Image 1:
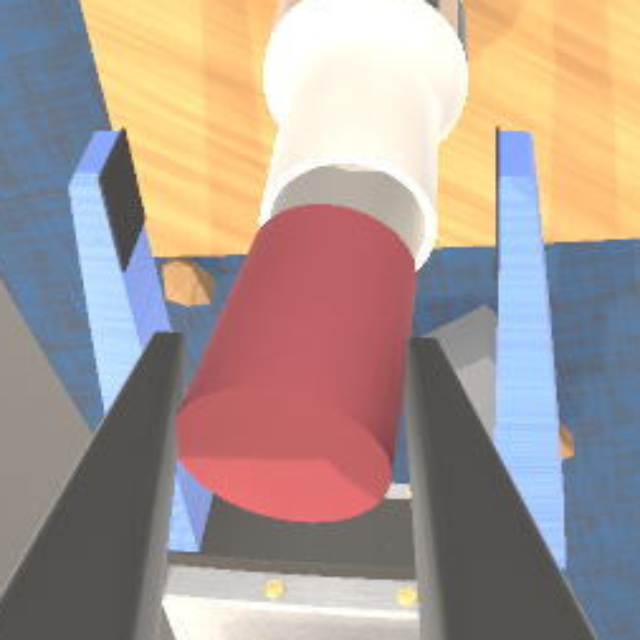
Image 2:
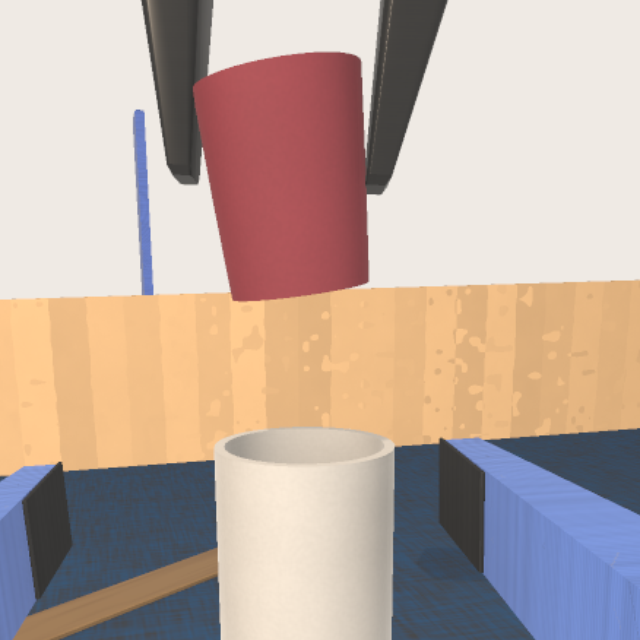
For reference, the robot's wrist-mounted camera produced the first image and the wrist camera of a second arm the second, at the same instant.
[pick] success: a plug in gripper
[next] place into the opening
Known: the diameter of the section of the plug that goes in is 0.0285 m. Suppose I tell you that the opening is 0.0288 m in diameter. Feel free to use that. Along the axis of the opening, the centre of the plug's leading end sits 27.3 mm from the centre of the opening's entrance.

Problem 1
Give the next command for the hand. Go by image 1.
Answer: Tilt the plug's back end 6° right and 5° closer to the camera, pivoting on its leading end. Shift the plug 0.0015 m right and 0.0135 m farther from the camera. Then slide it straight in.
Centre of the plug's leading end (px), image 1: (333, 267)
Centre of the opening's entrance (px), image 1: (347, 227)
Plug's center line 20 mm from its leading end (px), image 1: (307, 362)
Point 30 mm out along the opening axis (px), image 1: (333, 341)
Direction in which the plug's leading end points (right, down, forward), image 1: [0.20, -0.61, 0.77]
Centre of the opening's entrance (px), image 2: (303, 444)
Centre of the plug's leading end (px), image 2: (299, 290)
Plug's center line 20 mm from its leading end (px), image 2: (287, 181)
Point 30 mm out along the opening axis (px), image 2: (301, 274)
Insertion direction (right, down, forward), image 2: [0.03, 0.98, 0.20]
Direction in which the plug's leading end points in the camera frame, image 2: [0.14, 0.96, 0.26]
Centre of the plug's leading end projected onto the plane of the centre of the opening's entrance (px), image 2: (301, 429)
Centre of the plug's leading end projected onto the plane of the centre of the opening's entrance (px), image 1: (346, 166)
